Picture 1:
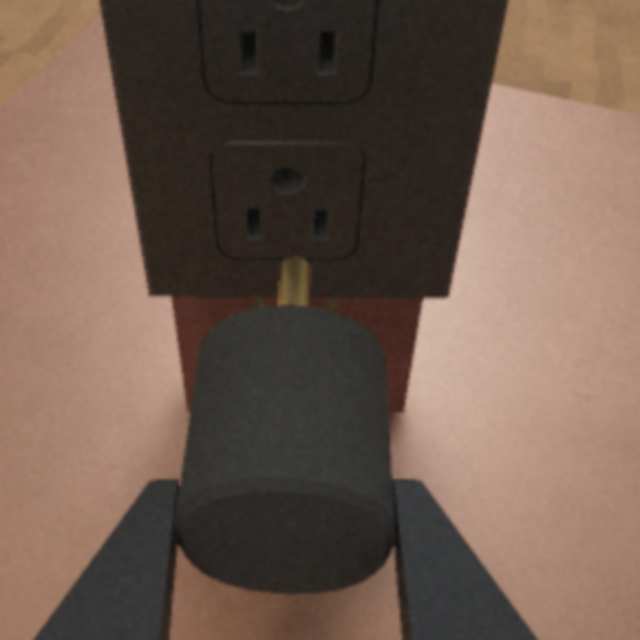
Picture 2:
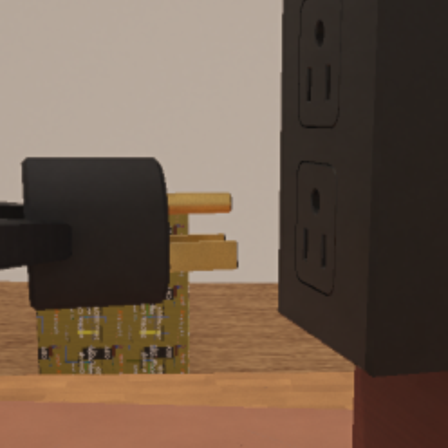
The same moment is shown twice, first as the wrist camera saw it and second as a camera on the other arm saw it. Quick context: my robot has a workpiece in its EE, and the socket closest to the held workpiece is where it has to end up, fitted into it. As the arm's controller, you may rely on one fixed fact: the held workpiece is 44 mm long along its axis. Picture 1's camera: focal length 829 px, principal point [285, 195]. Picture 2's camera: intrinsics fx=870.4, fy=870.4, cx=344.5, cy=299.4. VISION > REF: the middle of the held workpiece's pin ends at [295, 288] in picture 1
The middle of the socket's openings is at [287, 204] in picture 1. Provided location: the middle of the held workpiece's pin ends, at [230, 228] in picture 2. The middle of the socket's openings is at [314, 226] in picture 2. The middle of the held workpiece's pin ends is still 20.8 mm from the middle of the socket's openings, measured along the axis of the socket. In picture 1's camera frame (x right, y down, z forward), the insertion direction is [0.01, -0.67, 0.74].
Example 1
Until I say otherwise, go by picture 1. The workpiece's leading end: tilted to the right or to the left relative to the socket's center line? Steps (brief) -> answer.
Leading end at [295, 288]
30 mm back along its center line: [288, 450]
If it were straight, that would be at [295, 448]
The difference has a component of 7.1 px to the left
At about 7.05 px/mm, that's 7.1 / 7.05 = 1.0 mm
Its tail end leans asin(1.0 / 30) = 2° that way, so its leading end points to the right
=> right
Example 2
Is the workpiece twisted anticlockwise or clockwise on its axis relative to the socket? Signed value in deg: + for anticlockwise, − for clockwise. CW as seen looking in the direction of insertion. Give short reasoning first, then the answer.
Across its leading end, its midline runs from [253, 287] to [337, 289]
Matched to the socket, that would run from [253, 287] to [337, 289]
So it's rolled about 0°
=> 0
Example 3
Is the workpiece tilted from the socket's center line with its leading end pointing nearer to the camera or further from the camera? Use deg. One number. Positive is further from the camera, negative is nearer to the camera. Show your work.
Leading end at [295, 288]
30 mm back along its center line: [288, 450]
If it were straight, that would be at [295, 448]
The difference has a component of 2.0 px further from the camera
At about 3.78 px/mm, that's 2.0 / 3.78 = 0.5 mm
Its tail end leans asin(0.5 / 30) = 1° that way, so its leading end points nearer to the camera
=> -1
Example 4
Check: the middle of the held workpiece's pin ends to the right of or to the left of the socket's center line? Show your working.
Leading end at [295, 288], socket at [287, 204]
Gap along the axis ≈ 20.8 mm
Pushed straight in, it lands at [294, 204]
Its miss has a component of 7.6 px to the right
Scale that way ≈ 5.35 px/mm
Offset = 7.6 / 5.35 = 1.4 mm
=> right
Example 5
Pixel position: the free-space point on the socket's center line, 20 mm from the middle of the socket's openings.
[286, 285]
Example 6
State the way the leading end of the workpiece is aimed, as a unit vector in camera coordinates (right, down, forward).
[0.04, -0.68, 0.73]
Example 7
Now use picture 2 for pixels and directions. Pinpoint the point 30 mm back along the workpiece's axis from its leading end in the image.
[94, 232]
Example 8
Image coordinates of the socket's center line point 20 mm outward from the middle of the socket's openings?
[232, 227]
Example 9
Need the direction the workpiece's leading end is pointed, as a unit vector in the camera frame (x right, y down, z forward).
[0.94, -0.06, 0.34]
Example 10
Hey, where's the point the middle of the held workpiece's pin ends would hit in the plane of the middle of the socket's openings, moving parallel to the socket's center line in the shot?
[316, 227]
